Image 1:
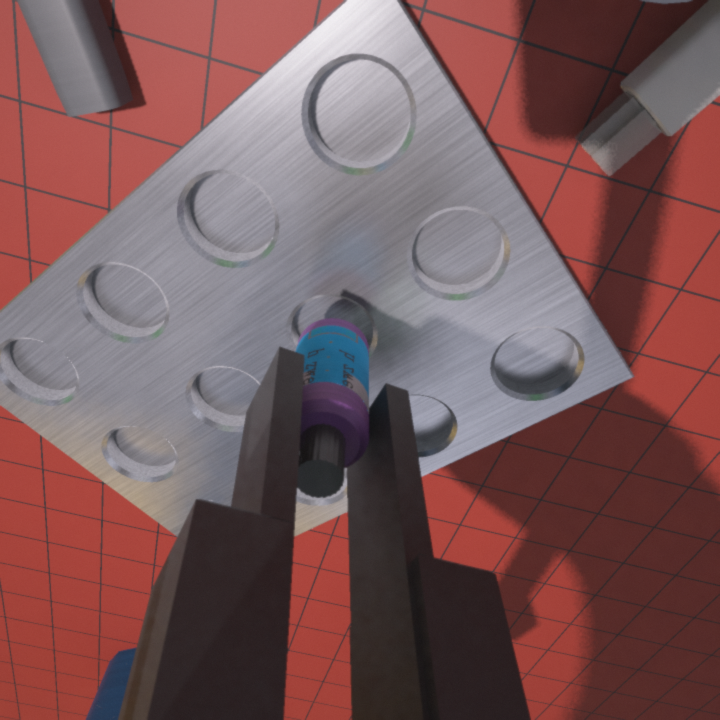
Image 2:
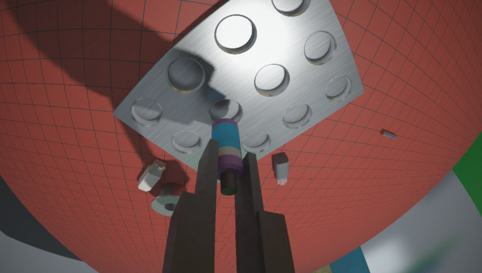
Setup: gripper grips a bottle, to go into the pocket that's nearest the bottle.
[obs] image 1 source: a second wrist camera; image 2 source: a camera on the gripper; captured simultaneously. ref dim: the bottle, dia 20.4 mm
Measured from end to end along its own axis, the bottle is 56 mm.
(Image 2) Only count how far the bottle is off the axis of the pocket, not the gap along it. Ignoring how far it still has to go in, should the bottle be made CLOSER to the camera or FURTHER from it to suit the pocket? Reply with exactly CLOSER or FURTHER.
CLOSER
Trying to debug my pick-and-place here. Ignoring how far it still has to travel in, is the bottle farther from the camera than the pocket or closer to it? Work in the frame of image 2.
Farther
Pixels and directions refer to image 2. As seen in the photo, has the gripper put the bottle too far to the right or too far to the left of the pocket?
It has put it too far to the left.
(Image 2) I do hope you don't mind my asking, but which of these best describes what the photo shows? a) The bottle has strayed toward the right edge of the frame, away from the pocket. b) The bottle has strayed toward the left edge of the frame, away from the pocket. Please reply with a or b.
b
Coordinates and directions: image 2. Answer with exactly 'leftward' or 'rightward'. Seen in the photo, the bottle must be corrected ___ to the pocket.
rightward
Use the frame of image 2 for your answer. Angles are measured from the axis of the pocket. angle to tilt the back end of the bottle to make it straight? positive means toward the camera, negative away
+5°
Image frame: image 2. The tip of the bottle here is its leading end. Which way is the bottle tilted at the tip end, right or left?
Right
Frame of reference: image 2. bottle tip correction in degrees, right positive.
-3
